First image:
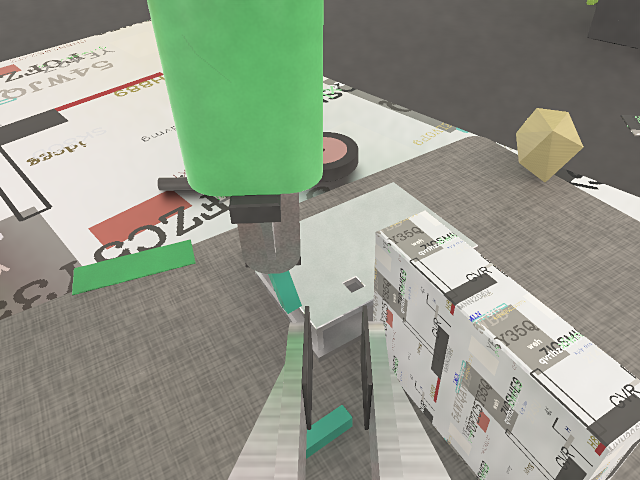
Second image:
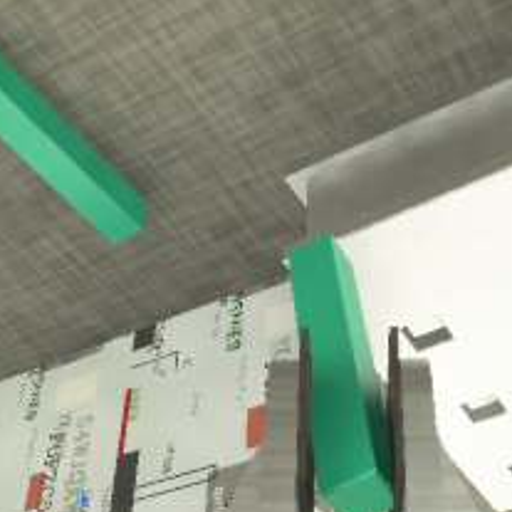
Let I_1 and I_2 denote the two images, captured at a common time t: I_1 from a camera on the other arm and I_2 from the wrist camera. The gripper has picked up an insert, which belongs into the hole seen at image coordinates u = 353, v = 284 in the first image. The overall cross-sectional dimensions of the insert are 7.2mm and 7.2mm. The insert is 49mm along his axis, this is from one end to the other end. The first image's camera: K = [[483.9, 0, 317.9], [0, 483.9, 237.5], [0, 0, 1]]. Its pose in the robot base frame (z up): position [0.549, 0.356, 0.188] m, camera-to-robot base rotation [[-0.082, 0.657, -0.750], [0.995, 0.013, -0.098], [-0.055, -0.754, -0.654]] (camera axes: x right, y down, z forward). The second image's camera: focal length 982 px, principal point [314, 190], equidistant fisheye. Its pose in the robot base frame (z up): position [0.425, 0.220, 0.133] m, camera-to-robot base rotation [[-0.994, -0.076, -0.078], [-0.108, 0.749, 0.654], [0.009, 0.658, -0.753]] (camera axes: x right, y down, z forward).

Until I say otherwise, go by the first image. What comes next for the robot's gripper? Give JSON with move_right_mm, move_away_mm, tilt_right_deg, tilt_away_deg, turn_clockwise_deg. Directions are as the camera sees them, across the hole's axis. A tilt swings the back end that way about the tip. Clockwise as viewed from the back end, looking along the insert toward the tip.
{"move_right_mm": 28.9, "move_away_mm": 18.9, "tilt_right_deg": 11, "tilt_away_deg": -5, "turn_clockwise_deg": -1}

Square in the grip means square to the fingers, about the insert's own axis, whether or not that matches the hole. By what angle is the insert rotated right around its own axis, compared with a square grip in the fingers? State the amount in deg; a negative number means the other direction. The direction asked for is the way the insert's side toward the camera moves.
28.0

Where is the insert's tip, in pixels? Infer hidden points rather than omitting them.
[291, 306]

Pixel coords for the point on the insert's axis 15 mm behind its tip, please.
[281, 281]

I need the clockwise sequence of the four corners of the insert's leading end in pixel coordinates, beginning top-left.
[281, 306], [294, 297], [302, 306], [288, 314]

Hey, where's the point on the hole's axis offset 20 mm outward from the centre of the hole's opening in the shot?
[353, 253]

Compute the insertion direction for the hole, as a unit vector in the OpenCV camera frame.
[0.05, 0.75, 0.65]

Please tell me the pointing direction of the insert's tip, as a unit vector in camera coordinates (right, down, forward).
[0.24, 0.78, 0.57]

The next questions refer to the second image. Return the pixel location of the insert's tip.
[319, 257]

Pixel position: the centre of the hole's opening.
[426, 334]

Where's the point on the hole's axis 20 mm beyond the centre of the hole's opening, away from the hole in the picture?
[436, 425]

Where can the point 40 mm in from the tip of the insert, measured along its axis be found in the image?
[353, 446]

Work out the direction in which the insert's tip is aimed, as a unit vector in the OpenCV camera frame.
[-0.09, -0.50, 0.86]

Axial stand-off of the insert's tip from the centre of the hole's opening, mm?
8.8 mm

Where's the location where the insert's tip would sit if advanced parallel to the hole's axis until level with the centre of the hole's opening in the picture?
[319, 217]

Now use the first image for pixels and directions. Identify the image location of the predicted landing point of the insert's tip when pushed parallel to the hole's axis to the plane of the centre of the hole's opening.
[293, 319]

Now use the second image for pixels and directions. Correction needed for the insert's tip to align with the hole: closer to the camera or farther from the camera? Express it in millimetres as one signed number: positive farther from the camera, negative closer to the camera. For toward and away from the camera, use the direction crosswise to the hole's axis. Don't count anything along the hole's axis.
30.3

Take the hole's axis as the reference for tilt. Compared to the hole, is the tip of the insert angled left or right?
Left.
